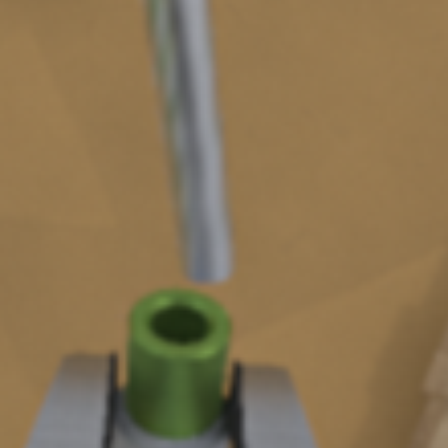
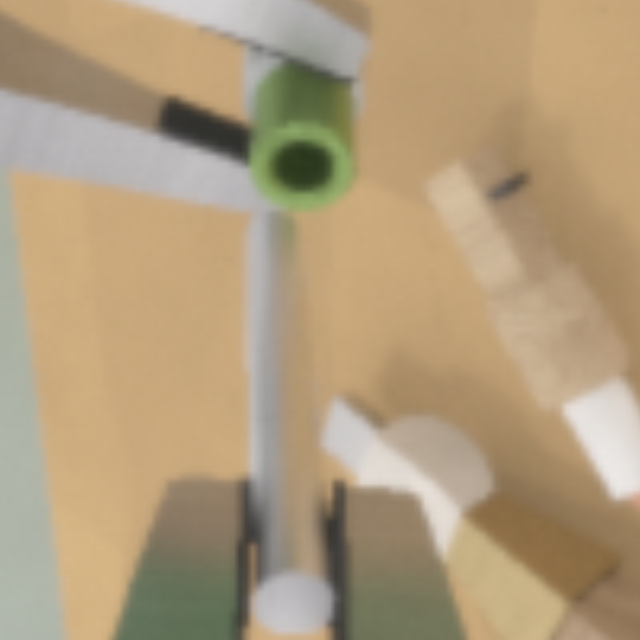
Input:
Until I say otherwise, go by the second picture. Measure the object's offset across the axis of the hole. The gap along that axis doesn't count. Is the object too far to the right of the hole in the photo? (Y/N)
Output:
N
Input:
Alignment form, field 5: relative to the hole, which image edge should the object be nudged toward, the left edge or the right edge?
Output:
Right edge
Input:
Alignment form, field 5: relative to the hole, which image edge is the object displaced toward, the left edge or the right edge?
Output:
Left edge
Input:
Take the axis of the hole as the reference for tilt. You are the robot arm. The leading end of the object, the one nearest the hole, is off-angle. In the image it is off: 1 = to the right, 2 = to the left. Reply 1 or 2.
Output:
2
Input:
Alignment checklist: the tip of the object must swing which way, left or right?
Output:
right
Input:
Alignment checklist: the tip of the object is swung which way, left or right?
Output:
left
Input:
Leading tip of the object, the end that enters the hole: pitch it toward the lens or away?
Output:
Toward the lens
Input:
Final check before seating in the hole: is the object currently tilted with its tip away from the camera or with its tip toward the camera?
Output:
It is tilted with its tip 10° away from the camera.
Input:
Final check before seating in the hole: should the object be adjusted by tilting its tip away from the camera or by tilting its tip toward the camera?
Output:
It should be adjusted by tilting its tip 10° toward the camera.
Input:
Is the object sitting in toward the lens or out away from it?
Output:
out
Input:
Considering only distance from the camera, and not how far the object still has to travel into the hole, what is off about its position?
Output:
It is too far from the camera
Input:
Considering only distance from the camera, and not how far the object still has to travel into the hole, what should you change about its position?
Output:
Move it closer to the camera
